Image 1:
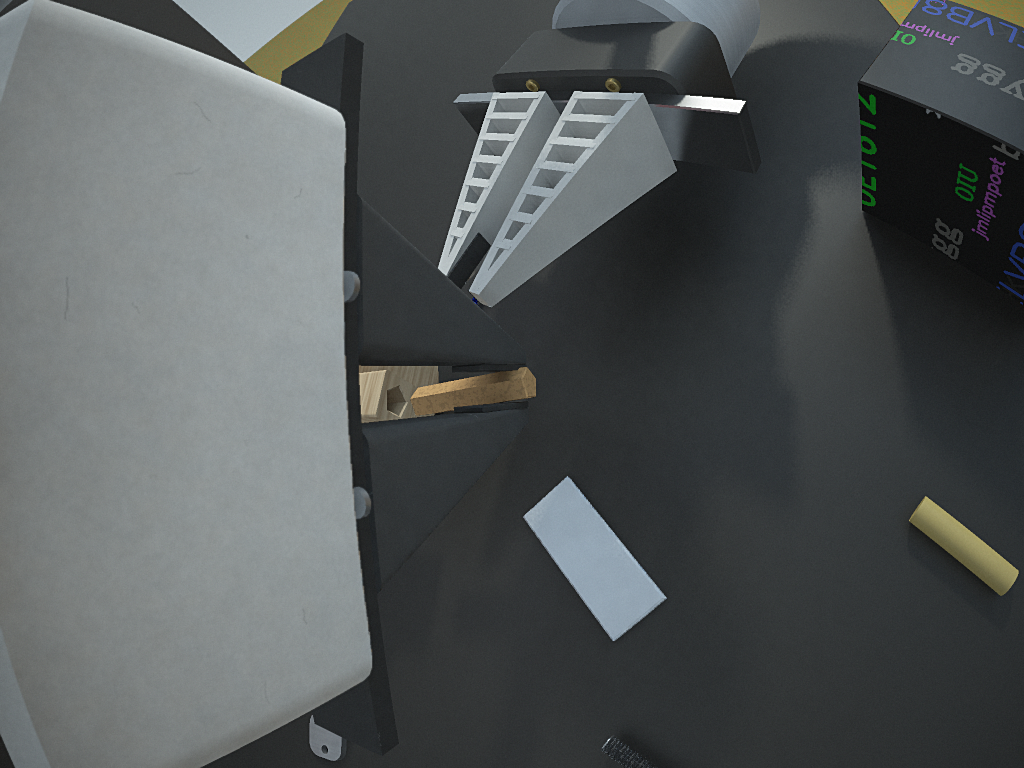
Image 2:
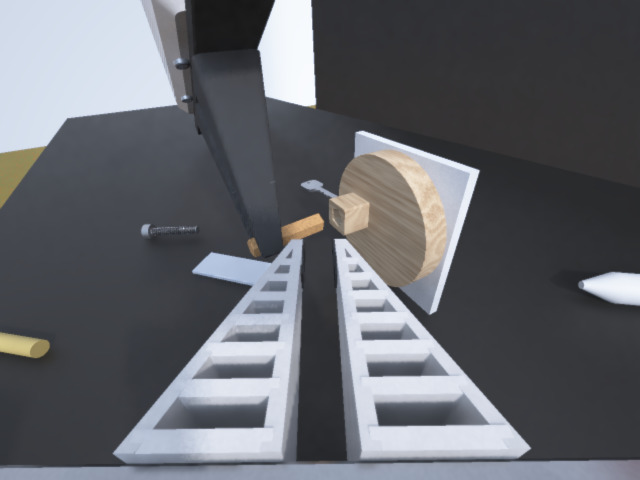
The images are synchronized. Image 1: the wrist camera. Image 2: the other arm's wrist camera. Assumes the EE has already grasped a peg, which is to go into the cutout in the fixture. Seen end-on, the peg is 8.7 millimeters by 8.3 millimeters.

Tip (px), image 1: (418, 403)
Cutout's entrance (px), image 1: (396, 401)
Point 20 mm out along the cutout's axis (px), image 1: (447, 397)
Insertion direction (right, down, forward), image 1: [-0.86, 0.07, 0.50]
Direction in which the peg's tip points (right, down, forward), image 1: [-0.87, 0.16, 0.46]
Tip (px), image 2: (319, 221)
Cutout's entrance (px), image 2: (336, 217)
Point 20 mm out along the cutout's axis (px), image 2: (301, 228)
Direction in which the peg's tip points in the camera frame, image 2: [0.83, -0.36, 0.43]
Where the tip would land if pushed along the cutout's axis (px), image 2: (335, 216)
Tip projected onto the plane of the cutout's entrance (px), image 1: (396, 404)
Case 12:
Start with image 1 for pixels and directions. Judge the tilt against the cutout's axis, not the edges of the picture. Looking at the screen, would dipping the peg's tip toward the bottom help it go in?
No
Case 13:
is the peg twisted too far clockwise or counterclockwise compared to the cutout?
counterclockwise
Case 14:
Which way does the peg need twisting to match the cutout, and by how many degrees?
Clockwise, 23.7°
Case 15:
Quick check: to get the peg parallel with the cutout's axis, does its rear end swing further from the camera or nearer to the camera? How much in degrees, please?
Nearer, 2.7°
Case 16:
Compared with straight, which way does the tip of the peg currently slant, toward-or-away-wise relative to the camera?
Toward the camera
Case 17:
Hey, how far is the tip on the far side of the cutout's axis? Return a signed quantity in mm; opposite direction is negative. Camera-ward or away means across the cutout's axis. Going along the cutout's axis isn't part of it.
-0.4
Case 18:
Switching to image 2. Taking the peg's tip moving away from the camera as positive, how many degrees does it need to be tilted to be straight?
-4.3°
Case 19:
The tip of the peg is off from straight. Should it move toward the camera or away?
toward
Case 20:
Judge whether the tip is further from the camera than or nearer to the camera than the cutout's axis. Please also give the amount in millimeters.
Further, 1.0 mm
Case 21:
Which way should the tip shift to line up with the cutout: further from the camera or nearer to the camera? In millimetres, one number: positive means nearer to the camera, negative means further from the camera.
1.0
